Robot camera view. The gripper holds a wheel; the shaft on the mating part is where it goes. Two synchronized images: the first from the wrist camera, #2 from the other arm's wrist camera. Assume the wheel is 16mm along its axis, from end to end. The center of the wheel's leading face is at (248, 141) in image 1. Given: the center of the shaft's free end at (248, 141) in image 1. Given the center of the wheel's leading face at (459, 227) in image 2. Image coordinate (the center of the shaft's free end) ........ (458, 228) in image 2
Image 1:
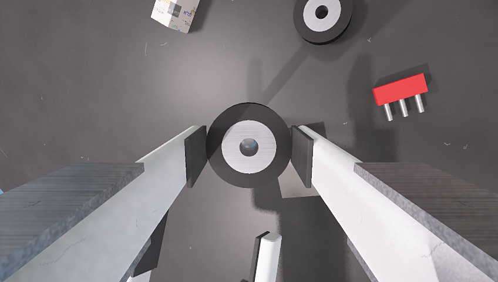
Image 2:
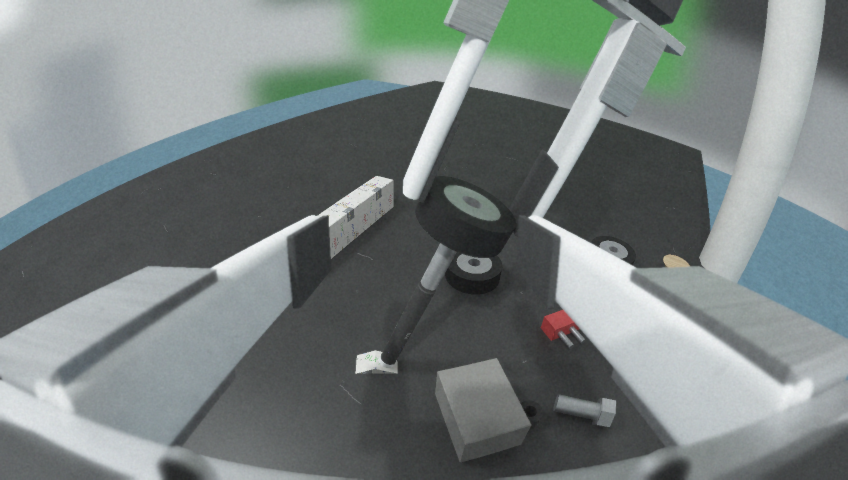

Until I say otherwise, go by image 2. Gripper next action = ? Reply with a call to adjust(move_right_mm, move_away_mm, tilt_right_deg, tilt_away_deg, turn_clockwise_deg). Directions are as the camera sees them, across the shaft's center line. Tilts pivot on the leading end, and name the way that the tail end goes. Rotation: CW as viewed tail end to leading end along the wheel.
adjust(-0.1, 0.3, 0, 0, 0)
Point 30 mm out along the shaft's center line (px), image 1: (249, 153)
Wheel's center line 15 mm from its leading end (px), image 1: (248, 147)
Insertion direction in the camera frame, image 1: [0.00, -0.21, 0.98]
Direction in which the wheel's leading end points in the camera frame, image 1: [0.00, -0.20, 0.98]
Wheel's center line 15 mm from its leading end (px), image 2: (471, 204)
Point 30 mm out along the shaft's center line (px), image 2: (484, 179)
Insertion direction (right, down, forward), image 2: [-0.38, 0.78, 0.50]
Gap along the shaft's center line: 0.3 mm
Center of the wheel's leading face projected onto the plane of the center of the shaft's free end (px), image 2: (458, 228)
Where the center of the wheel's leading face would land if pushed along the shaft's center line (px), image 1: (248, 141)
